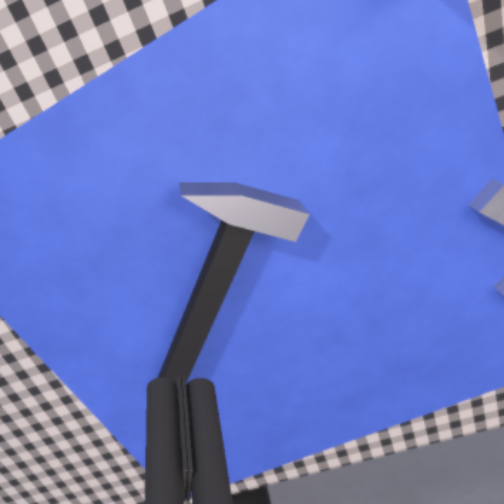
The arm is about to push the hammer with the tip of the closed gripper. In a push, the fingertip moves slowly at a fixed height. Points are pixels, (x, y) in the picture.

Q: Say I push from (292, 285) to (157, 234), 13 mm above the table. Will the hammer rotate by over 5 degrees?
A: Yes.
